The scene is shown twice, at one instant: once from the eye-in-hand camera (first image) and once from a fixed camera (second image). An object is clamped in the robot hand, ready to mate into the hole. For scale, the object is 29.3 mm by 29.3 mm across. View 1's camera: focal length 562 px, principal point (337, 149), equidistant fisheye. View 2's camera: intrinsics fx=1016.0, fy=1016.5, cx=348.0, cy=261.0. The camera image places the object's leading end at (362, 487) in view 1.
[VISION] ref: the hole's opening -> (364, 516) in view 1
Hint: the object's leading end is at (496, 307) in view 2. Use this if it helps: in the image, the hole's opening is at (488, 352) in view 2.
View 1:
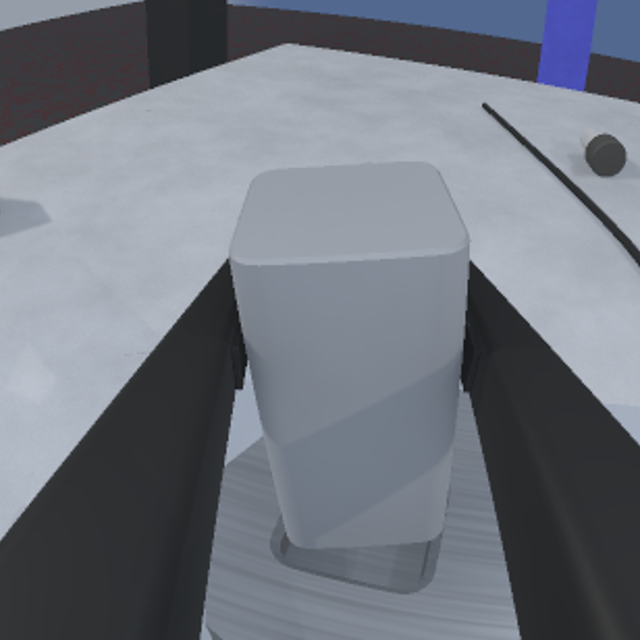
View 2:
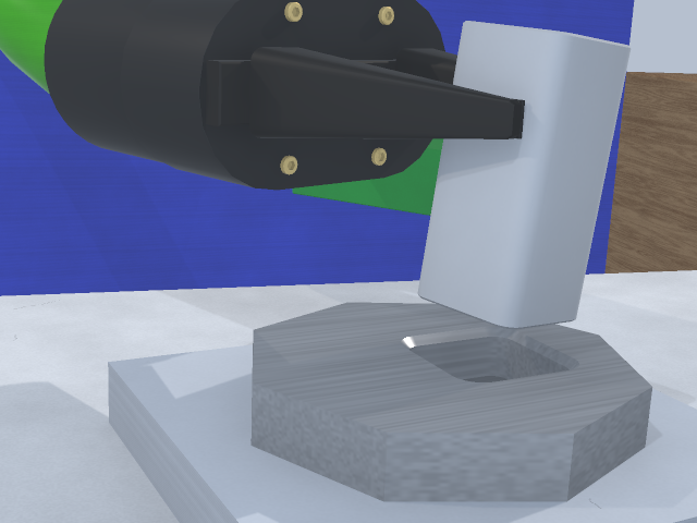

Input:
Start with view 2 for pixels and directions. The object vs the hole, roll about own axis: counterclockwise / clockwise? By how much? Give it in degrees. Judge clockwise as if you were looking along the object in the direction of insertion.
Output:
16° counterclockwise
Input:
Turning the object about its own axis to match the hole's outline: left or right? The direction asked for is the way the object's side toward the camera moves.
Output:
left
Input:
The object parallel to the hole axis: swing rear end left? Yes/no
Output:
yes
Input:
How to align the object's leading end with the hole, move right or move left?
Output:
left
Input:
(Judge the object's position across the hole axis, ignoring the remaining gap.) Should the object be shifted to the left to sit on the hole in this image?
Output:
Yes
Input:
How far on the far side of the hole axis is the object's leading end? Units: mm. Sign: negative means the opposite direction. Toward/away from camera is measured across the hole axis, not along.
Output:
1
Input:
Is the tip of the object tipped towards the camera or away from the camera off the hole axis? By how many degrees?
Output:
3° towards
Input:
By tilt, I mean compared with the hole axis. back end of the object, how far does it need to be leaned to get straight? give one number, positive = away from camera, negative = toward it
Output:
-3°
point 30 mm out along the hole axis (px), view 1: (377, 433)
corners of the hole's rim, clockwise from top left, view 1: (317, 449), (444, 476), (421, 589), (273, 554)
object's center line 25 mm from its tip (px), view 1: (358, 405)
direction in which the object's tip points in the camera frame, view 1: [0.06, 0.94, 0.34]
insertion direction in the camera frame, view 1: [-0.04, 0.92, 0.38]
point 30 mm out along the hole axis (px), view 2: (498, 229)
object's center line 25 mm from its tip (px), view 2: (515, 204)
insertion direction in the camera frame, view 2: [-0.04, 0.97, 0.24]
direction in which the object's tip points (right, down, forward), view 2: [-0.15, 0.97, 0.20]
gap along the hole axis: 11 mm
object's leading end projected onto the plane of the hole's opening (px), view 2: (492, 352)
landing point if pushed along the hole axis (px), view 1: (359, 514)
